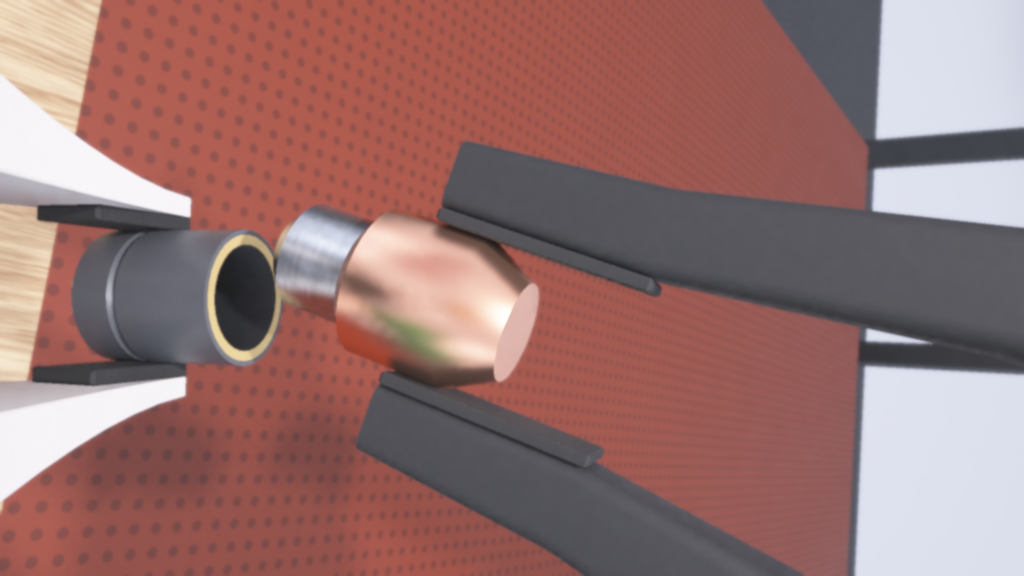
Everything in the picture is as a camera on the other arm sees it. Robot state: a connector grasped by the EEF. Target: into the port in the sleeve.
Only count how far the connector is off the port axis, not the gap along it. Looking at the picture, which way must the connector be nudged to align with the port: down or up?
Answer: Down
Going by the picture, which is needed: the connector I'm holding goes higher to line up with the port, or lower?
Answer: lower
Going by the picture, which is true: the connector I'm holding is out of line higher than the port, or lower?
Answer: higher
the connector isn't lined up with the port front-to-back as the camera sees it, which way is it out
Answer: forward, toward the camera
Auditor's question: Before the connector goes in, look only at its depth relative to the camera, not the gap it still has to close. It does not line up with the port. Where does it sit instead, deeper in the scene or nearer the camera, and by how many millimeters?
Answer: Nearer the camera, 1.3 mm
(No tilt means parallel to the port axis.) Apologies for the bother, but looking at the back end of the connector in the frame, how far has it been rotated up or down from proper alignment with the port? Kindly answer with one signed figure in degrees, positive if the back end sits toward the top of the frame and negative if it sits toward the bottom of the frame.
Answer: -18°
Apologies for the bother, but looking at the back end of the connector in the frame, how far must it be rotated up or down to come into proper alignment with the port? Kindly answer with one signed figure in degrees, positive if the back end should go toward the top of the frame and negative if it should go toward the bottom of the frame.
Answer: +18°
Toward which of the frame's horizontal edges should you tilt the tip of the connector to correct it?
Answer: Toward the bottom edge
